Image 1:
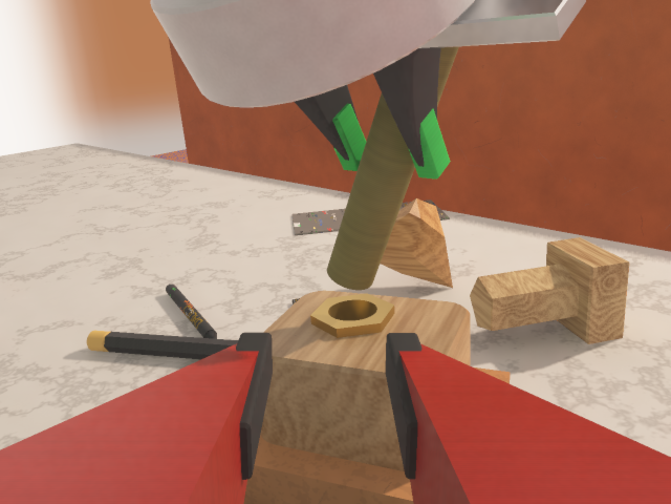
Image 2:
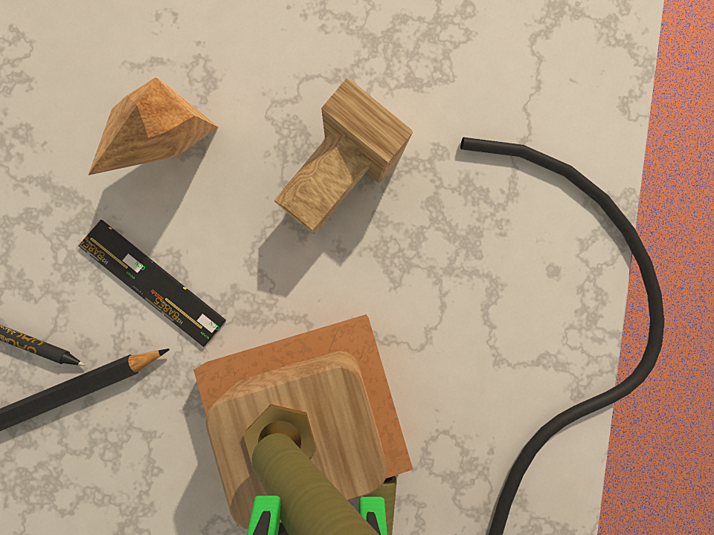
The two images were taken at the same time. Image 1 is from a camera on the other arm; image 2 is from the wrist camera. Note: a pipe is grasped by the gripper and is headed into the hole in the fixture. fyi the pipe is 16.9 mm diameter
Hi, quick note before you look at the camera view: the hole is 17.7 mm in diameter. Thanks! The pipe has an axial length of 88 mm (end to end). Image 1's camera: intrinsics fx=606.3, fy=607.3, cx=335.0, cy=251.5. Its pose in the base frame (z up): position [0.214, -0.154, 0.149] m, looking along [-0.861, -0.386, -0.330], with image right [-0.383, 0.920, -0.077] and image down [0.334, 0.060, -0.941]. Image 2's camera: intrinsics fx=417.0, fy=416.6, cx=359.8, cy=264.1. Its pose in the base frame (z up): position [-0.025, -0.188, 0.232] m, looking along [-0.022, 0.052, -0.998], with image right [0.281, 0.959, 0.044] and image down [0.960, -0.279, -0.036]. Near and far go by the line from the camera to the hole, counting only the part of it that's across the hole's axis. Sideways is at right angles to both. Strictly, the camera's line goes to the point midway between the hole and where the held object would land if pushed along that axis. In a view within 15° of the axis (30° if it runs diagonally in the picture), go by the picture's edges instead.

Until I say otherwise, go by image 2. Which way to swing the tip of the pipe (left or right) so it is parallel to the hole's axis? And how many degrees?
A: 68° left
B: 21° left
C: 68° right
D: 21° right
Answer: D
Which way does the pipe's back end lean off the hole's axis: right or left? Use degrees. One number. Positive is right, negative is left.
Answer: 21
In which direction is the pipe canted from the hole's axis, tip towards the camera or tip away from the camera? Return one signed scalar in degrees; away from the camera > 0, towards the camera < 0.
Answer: 11
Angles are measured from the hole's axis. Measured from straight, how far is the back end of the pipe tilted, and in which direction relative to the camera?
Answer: 11°, toward the camera
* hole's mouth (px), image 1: (352, 309)
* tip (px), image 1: (350, 275)
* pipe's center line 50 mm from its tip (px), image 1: (393, 145)
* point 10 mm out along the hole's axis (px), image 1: (350, 284)
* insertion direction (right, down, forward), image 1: [0.08, 0.94, 0.33]
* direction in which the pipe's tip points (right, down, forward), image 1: [-0.26, 0.82, 0.52]
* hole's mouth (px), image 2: (279, 442)
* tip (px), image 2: (274, 456)
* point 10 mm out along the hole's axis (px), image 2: (275, 452)
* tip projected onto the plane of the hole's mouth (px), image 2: (279, 442)
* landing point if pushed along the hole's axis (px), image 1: (352, 309)
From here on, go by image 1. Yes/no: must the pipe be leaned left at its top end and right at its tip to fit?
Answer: yes
